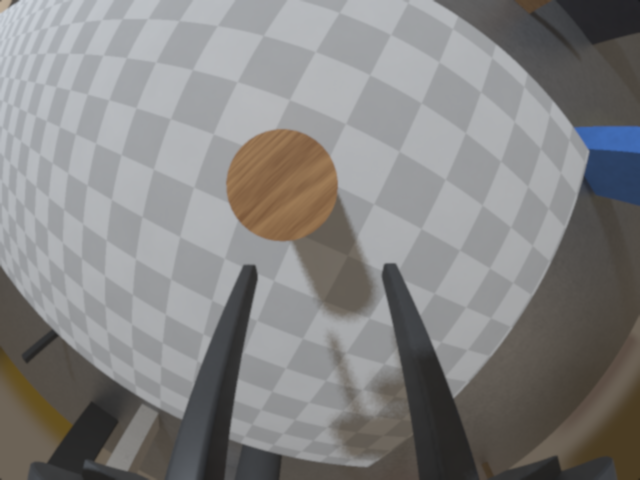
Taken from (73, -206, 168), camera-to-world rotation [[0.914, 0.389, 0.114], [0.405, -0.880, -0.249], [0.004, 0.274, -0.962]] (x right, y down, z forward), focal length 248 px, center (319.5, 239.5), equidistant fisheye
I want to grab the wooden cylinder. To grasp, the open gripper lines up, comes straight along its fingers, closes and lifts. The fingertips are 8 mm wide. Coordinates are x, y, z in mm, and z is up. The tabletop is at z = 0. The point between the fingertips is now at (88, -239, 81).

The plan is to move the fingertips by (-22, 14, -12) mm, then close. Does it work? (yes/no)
yes

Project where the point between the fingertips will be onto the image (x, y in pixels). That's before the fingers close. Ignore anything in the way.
(285, 209)

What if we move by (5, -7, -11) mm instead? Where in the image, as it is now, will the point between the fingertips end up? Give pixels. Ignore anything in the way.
(324, 278)

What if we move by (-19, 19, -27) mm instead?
(298, 196)
